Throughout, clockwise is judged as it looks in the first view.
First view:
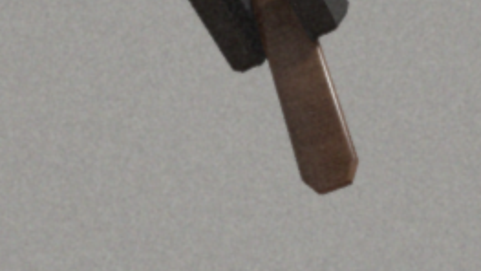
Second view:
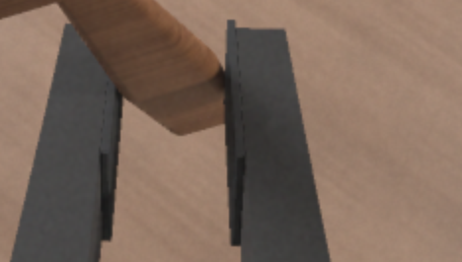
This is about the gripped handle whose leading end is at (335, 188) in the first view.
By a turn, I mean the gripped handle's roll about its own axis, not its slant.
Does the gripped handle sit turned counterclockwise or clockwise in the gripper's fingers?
Clockwise

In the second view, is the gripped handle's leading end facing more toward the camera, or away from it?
Away
